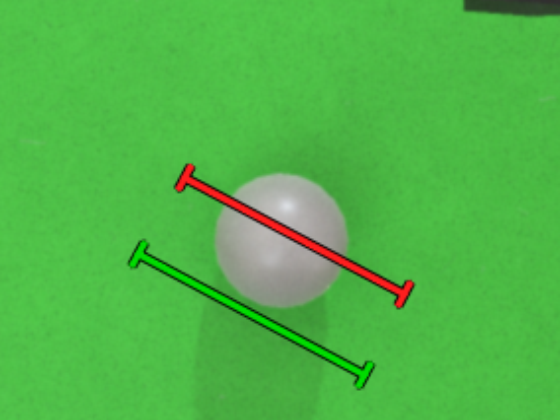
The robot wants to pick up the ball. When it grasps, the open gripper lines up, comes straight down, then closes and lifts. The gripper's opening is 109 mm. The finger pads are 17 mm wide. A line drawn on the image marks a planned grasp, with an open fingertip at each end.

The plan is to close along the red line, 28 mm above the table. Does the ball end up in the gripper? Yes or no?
Yes
